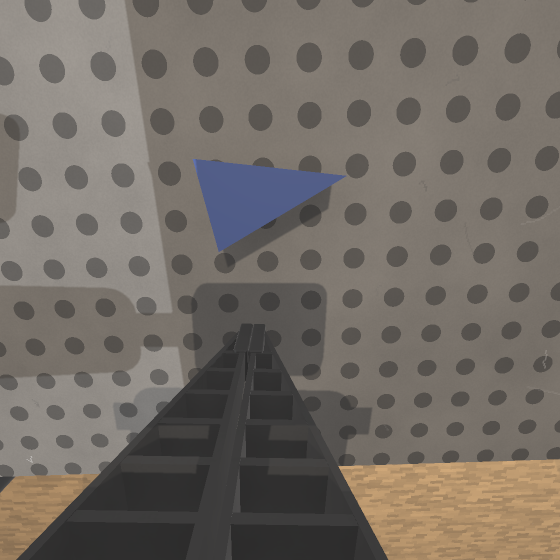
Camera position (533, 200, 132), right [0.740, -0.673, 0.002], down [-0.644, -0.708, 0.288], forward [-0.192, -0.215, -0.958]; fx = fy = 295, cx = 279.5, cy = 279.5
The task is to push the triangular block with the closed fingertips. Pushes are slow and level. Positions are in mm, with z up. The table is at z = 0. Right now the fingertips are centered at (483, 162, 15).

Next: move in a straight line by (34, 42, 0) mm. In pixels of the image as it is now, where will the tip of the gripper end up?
(241, 212)

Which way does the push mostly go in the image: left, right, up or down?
up

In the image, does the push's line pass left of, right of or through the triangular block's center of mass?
Left of it

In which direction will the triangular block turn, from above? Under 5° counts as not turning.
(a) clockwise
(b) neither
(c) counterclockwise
a

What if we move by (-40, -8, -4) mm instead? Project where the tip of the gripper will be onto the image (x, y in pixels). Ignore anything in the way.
(206, 394)

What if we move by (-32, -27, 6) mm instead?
(242, 424)

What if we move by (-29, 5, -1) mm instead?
(198, 367)

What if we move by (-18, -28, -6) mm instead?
(267, 390)

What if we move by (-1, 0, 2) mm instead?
(251, 341)
